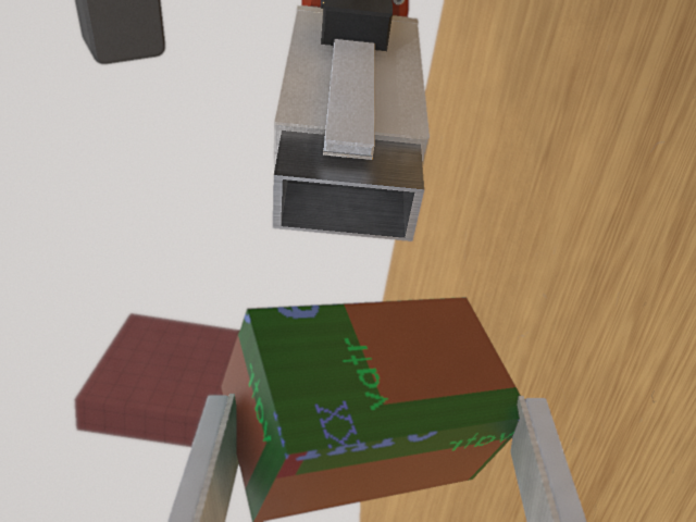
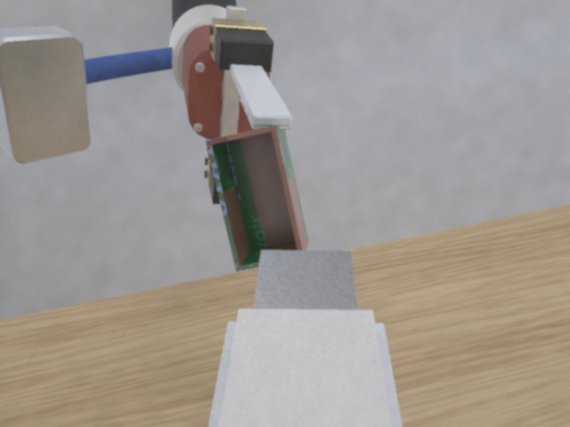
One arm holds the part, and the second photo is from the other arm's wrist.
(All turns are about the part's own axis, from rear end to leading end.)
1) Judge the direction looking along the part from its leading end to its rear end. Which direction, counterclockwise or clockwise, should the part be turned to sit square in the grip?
clockwise
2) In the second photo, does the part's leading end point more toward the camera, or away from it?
toward
